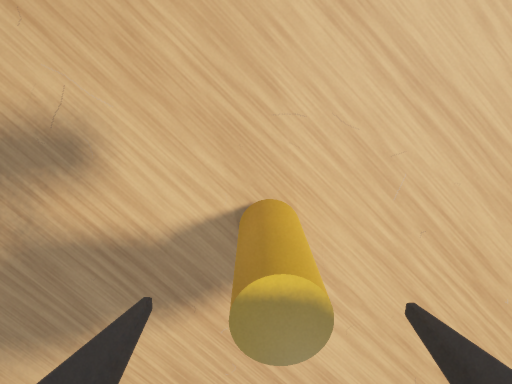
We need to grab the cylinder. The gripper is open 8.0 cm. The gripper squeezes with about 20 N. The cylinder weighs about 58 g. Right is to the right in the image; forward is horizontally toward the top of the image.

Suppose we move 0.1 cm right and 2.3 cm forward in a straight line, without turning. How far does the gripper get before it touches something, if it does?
All the way
